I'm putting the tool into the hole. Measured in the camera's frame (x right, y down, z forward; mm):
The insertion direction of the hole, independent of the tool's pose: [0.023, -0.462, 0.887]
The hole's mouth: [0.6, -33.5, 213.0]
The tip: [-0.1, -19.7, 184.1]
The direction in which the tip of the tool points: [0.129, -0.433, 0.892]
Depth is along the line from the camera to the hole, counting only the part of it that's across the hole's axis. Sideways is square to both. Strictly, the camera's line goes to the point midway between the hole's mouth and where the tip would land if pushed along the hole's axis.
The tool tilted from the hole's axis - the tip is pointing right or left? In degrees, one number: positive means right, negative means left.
6
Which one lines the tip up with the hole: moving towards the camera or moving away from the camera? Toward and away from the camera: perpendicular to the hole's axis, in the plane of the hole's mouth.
away
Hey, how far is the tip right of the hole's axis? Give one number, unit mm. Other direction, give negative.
-0.1
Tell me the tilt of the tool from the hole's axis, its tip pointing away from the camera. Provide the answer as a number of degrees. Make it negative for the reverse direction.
1
